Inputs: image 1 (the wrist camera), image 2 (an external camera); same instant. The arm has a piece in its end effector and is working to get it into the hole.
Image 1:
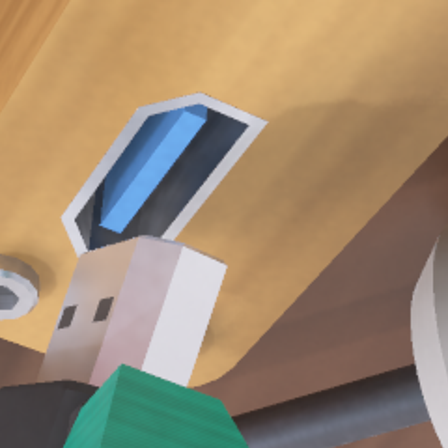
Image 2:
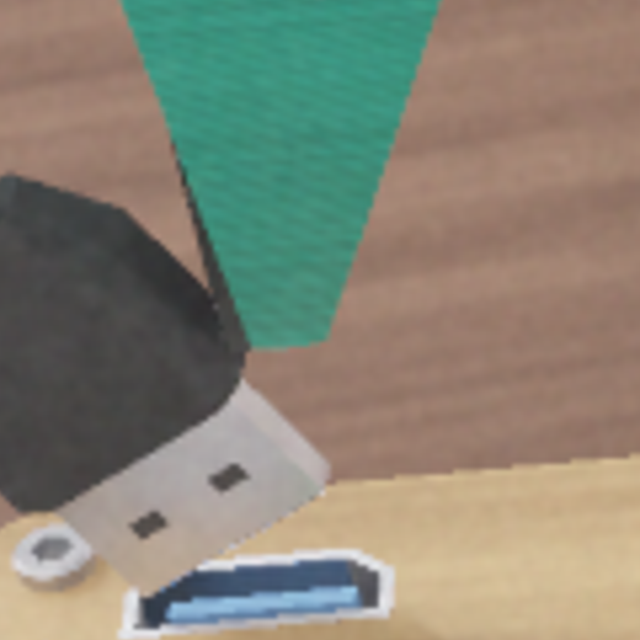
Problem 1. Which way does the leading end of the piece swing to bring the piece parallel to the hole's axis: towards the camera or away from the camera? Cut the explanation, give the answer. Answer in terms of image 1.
Away

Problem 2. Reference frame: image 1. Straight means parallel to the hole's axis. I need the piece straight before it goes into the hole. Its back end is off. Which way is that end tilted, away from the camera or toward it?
Away from the camera.

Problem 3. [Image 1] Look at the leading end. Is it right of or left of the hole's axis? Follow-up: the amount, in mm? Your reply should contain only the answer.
0.1 mm right

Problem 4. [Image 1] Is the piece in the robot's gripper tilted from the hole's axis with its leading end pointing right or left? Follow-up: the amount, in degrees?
13.2° right

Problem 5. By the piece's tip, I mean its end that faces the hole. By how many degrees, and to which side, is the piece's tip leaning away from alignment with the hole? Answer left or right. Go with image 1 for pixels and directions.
13.2 degrees, right

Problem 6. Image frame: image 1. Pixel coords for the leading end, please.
[145, 257]

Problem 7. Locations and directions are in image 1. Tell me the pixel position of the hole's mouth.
[150, 184]

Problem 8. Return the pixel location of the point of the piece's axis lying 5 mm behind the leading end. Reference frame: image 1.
[116, 340]

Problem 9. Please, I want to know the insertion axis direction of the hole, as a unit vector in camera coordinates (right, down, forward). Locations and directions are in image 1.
[0.02, -0.84, 0.54]

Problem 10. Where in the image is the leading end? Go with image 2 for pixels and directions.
[241, 524]

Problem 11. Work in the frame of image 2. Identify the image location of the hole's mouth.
[259, 592]

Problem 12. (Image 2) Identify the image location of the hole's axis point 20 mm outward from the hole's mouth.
[191, 333]

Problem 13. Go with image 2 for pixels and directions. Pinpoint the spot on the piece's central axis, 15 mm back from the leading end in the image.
[70, 360]

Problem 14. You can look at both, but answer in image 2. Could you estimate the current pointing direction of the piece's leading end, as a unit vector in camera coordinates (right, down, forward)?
[0.54, 0.62, 0.56]

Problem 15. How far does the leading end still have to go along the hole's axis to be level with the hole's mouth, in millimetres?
5.4 mm

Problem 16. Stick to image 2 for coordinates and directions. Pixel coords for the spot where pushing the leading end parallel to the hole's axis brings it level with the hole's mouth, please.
[259, 593]

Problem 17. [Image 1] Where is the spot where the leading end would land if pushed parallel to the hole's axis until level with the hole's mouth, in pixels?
[151, 185]
